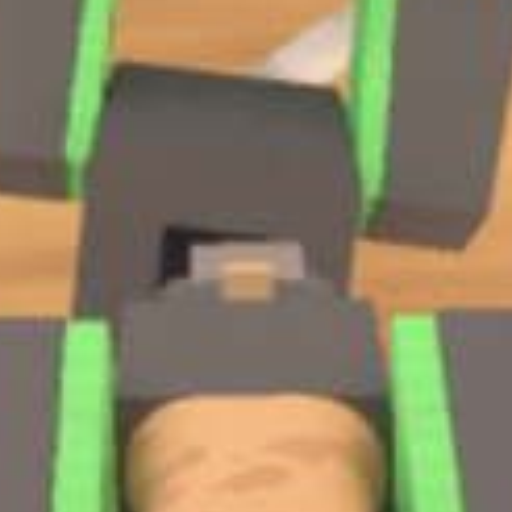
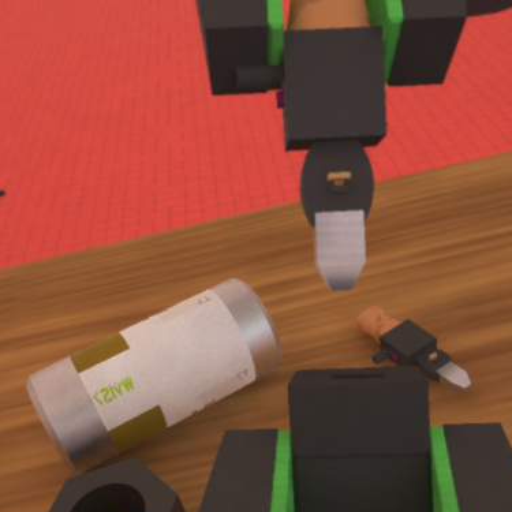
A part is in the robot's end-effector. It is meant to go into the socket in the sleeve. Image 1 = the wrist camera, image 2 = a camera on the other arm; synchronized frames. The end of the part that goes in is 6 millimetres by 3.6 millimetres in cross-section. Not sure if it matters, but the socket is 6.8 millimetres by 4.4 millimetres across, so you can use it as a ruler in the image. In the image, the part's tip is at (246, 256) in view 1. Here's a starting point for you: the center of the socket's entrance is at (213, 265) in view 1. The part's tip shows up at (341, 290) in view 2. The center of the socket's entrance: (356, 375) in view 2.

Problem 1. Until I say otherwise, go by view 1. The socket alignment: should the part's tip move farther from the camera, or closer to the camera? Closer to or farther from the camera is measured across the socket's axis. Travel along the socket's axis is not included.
Farther
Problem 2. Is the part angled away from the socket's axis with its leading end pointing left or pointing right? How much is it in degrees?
0°
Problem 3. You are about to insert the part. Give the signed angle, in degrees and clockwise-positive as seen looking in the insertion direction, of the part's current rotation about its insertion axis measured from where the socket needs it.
-9°
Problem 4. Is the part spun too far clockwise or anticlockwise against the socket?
anticlockwise
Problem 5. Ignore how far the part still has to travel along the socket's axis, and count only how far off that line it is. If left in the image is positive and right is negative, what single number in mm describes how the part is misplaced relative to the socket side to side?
-2.0 mm
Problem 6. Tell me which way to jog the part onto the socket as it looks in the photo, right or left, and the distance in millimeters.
Left, 2.0 millimeters
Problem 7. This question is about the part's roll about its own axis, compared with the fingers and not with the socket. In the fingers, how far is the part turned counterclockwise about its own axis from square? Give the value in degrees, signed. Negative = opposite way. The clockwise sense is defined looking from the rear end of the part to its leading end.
0
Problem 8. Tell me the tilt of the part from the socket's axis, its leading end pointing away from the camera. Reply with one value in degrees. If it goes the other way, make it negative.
0
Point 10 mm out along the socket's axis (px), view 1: (212, 317)
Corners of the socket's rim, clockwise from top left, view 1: (164, 225), (271, 239), (262, 305), (156, 291)
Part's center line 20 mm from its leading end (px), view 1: (251, 382)
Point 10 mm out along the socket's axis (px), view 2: (352, 300)
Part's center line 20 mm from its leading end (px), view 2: (333, 129)
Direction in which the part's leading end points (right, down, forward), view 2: [0.06, 1.00, 0.07]
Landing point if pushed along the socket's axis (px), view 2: (345, 380)
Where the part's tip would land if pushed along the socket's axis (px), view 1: (244, 201)
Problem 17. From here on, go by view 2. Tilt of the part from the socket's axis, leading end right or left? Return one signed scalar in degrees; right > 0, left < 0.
0
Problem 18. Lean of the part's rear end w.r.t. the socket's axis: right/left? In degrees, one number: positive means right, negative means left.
0
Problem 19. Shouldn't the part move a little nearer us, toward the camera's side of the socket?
No
